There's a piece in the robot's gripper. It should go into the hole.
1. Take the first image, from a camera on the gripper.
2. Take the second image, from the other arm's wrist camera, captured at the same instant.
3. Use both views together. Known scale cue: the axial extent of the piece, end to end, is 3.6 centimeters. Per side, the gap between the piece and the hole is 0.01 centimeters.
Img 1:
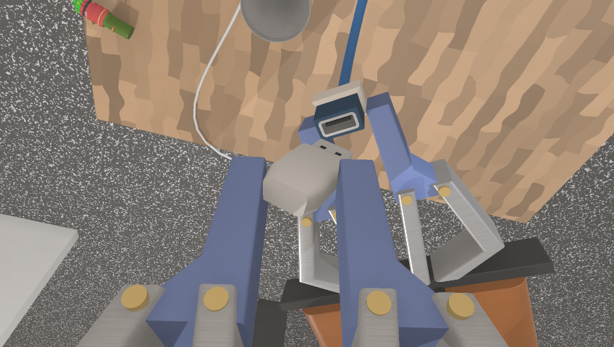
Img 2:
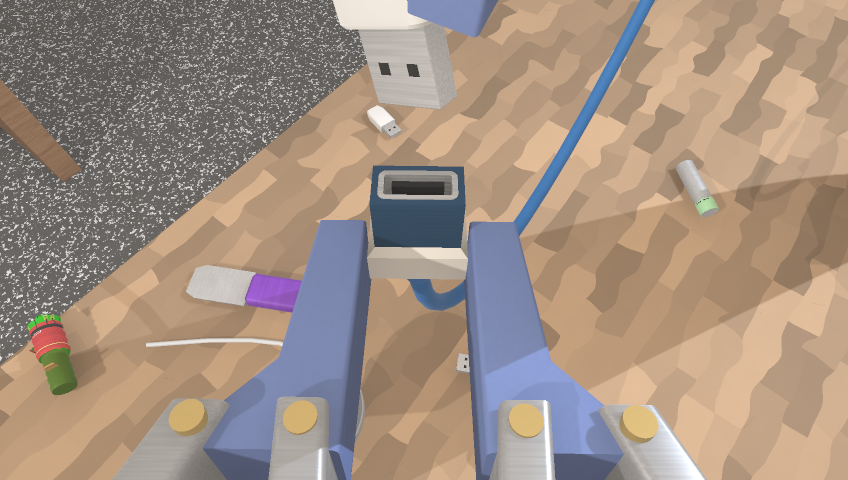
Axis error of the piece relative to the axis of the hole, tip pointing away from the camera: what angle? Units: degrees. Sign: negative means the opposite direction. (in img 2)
-17

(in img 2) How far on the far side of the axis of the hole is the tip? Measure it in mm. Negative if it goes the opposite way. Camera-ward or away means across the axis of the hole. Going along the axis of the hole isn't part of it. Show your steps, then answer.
Img 2: tip at (417, 100), hole at (417, 184)
Img 1: tip at (335, 151), hole at (338, 124)
Let g be the gap along the axis, d the offset away from img 2's camera, and s the offset to the right in img 2
s ≈ -0.1 mm
In img 2 it looks 12.6 mm out along the axis: 0.67 g + 0.75 d = 12.6
In img 1 it looks 8.6 mm out along the axis: 0.46 g - 0.8 d - 0.4 s = 8.6
Solving: g = 18.7 mm, d = 0.1 mm
Answer: 0.1

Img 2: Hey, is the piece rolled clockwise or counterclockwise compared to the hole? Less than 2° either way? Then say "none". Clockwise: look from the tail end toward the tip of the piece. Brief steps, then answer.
Across its tip, its midline runs from (387, 97) to (449, 103)
Matched to the hole, that would run from (378, 107) to (456, 92)
So it's rolled about 35° clockwise
Answer: Clockwise

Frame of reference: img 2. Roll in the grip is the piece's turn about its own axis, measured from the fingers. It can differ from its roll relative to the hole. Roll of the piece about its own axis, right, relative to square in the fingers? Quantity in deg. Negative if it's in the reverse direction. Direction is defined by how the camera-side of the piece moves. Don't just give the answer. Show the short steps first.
Across its tip, its midline runs from (387, 97) to (449, 103)
Square in the fingers, that would run from (382, 101) to (454, 99)
So it's rolled about 14° left
Answer: -14

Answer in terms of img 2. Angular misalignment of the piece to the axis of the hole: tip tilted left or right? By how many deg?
Right, 13°

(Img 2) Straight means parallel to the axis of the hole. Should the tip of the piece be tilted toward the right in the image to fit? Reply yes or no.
no
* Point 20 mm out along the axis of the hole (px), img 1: (335, 153)
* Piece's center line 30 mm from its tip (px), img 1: (293, 187)
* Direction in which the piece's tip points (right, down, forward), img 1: [0.43, -0.36, 0.83]
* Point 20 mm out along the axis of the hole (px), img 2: (417, 94)
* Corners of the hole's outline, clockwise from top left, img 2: (384, 174), (451, 175), (452, 195), (383, 194)
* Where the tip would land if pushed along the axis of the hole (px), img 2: (417, 184)
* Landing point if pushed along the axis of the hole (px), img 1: (338, 124)

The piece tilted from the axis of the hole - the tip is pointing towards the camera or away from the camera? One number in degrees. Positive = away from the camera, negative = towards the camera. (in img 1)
9
